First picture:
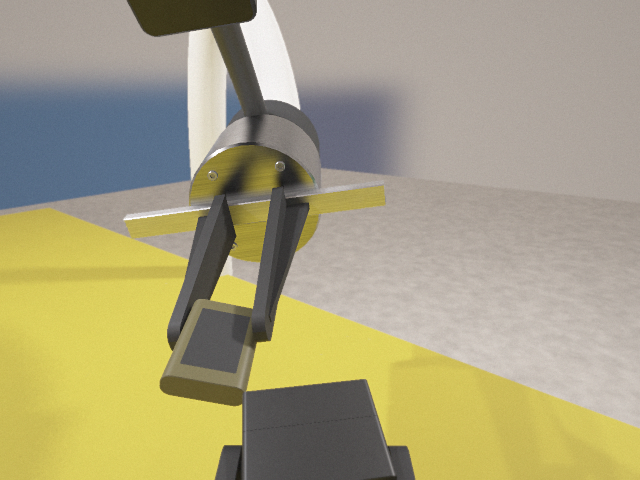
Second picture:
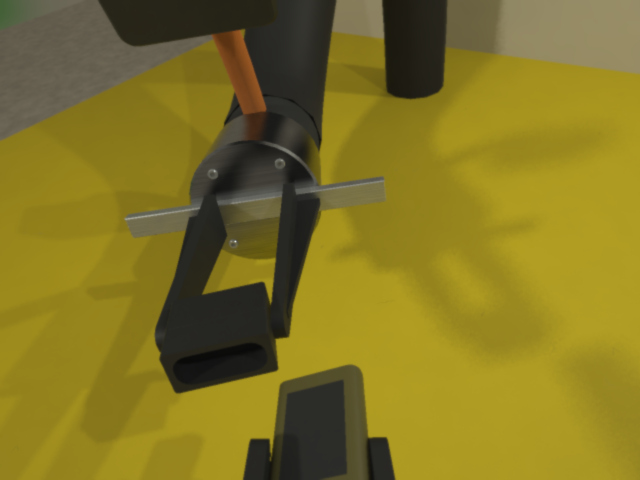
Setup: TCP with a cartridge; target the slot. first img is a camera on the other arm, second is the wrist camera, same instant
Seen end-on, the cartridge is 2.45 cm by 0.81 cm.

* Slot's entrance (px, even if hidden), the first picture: (306, 406)
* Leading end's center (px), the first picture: (202, 391)
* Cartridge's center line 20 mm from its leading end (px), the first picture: (218, 343)
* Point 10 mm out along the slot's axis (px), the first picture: (302, 378)
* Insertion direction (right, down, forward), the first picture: [0.14, 0.49, -0.86]
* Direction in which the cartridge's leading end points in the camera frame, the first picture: [-0.02, 0.48, -0.88]
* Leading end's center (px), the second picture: (320, 381)
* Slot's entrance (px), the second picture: (220, 364)
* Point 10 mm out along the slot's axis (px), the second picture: (219, 389)
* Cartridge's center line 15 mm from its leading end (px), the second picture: (319, 427)
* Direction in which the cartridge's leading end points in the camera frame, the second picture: [0.02, -0.52, 0.85]
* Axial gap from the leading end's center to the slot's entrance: 12.2 mm
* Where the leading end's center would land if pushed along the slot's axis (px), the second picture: (314, 351)
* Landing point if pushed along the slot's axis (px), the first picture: (198, 428)
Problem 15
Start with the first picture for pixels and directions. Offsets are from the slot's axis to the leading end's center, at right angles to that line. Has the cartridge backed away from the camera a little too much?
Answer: Yes
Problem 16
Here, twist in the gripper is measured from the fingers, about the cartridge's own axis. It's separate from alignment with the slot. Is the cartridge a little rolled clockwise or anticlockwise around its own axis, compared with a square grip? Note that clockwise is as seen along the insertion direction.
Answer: Anticlockwise
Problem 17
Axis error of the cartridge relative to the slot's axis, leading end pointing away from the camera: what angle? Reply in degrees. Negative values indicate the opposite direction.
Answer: 0
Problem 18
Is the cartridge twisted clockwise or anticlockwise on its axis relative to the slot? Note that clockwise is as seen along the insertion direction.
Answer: Anticlockwise
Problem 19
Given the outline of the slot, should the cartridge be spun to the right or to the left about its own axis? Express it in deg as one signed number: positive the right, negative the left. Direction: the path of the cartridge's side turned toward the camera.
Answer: -12
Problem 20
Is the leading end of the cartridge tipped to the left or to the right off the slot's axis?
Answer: Left
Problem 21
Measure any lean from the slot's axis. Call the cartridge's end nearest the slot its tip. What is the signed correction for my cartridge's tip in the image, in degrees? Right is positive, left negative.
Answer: 10°
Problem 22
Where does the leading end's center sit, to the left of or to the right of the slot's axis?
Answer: Left
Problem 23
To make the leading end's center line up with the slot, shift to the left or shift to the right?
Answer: Right
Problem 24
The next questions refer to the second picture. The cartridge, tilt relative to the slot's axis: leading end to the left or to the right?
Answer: Right
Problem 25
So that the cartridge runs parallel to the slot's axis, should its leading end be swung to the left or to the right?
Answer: Left
